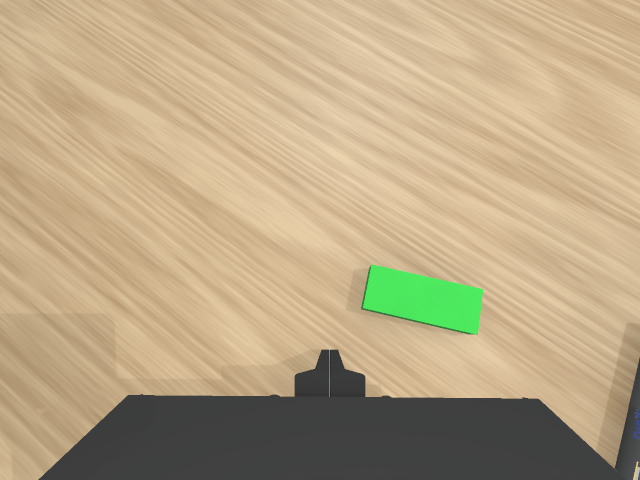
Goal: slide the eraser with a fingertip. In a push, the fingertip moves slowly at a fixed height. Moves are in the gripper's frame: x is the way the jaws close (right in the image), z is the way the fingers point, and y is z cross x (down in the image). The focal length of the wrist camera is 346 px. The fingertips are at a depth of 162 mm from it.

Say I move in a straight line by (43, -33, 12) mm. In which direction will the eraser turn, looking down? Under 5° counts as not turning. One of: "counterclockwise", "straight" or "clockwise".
clockwise
